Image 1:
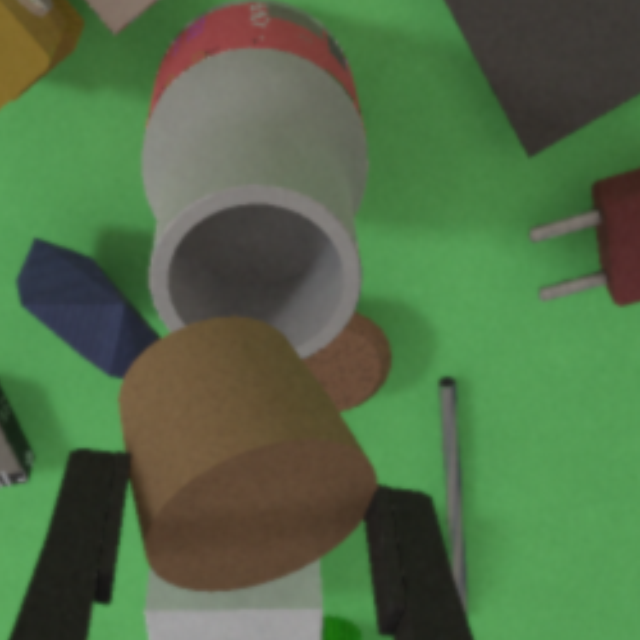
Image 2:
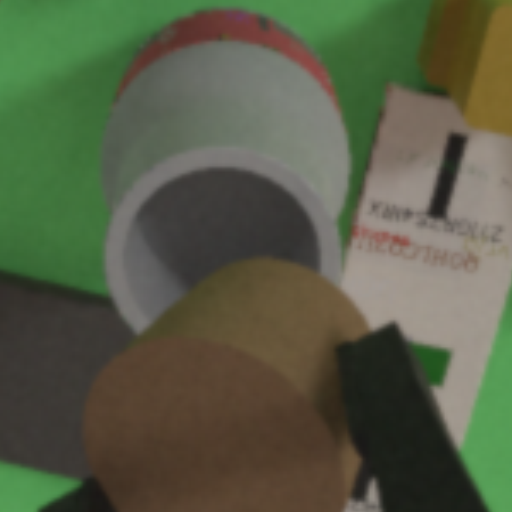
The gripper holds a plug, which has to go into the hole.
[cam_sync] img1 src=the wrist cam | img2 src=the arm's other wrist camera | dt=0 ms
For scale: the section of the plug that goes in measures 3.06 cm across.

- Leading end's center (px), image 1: (208, 386)
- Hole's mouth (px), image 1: (255, 284)
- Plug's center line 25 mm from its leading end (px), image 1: (262, 519)
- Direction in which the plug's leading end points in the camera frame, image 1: [-0.31, -0.74, 0.60]
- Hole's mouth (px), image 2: (221, 260)
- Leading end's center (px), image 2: (279, 352)
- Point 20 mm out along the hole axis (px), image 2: (220, 315)
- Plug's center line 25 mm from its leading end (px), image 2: (210, 461)
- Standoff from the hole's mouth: 34.6 mm
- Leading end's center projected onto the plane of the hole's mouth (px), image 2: (272, 251)
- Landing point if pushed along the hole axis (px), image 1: (215, 265)

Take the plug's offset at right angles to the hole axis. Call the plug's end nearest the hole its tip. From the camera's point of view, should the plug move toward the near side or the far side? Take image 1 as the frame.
Toward the far side.

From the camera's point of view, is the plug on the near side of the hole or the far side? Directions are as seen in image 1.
The near side.

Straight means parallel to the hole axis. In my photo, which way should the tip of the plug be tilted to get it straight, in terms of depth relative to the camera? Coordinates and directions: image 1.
Away from the camera

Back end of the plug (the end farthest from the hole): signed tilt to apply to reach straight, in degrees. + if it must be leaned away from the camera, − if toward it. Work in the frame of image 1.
-10°
